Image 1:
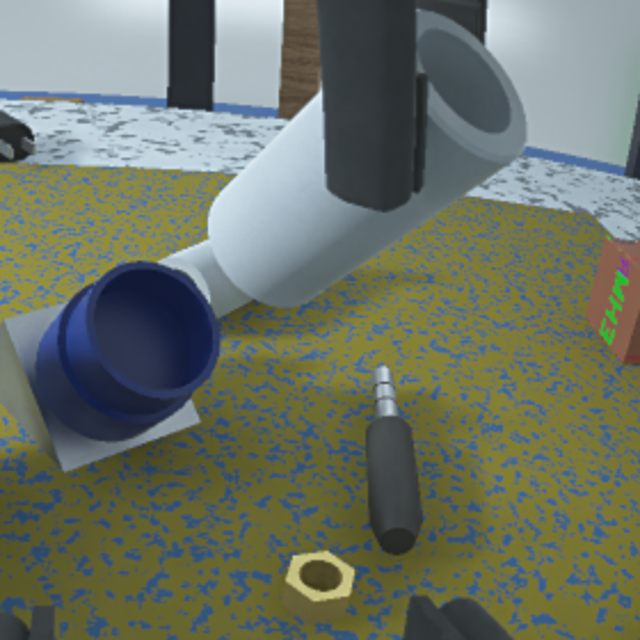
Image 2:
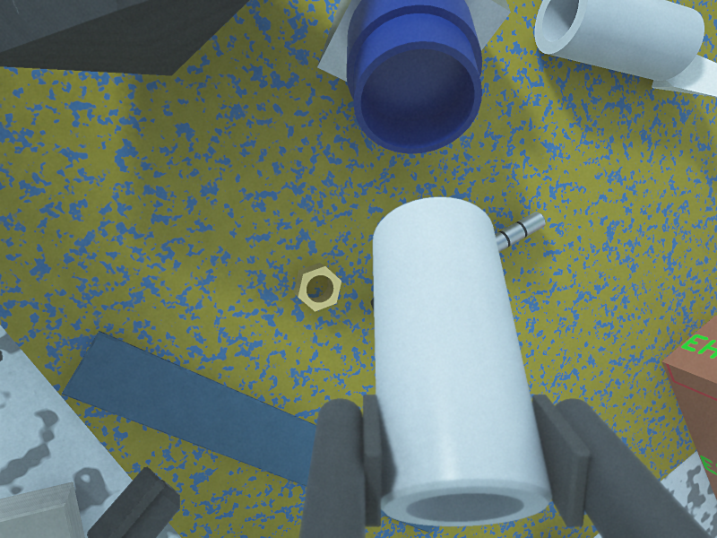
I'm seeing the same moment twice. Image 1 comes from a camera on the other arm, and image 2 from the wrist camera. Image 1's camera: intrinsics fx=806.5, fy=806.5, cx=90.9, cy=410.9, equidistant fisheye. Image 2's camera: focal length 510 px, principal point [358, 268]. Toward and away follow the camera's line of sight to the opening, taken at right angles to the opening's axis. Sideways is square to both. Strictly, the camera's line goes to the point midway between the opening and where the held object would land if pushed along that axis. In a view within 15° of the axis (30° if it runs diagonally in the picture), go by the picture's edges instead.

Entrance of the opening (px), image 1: [155, 327]
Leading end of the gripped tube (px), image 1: [269, 243]
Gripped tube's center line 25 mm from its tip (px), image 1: [354, 171]
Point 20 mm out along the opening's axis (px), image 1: [197, 291]
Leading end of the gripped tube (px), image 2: [432, 240]
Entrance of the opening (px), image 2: [417, 103]
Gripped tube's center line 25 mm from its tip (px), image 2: [445, 350]
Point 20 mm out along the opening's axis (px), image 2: [423, 154]
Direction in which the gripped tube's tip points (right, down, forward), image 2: [0.00, -0.79, 0.62]
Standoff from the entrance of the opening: 4.44 cm
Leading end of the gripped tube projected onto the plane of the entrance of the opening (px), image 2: [417, 110]
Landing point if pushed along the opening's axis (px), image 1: [162, 333]

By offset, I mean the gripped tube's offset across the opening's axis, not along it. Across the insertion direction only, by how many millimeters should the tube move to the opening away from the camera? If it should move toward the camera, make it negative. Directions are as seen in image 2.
-2.0 mm

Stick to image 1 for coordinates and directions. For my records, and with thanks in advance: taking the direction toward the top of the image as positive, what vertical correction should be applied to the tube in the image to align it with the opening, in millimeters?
+2.0 mm
